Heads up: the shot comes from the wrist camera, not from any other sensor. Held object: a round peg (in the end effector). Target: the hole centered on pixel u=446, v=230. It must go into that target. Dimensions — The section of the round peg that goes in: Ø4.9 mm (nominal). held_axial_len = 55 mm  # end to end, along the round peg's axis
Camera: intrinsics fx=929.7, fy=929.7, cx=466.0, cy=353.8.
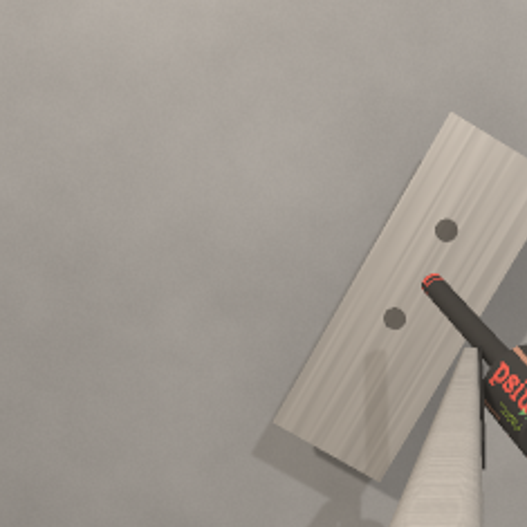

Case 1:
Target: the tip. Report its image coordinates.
(432, 283)
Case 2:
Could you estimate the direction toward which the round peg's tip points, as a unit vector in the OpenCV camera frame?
[-0.43, -0.50, 0.75]
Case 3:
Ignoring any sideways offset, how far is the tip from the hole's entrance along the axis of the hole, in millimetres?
Hard to tell from nearly end-on: roughly 13 to 37 mm. A look from the side would settle it.
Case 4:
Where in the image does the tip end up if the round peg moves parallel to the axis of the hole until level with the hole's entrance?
(436, 268)
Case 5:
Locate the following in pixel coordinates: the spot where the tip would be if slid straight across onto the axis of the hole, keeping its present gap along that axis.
(443, 240)
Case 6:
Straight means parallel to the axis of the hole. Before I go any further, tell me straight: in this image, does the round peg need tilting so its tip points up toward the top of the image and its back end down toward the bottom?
No
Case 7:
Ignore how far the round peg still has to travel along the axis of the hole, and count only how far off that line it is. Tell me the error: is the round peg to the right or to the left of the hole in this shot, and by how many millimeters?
To the left, 2.5 millimeters
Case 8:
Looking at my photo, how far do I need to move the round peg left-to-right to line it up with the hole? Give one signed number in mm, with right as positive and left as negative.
+2.5 mm
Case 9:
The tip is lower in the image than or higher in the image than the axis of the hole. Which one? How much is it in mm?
lower, 9.3 mm
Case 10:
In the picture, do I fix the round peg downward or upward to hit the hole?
Fix it upward in the picture.
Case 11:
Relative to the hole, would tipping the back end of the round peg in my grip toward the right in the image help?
No
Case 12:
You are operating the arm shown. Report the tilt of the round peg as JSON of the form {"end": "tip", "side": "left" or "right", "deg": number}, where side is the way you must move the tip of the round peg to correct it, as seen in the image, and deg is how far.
{"end": "tip", "side": "right", "deg": 25.3}
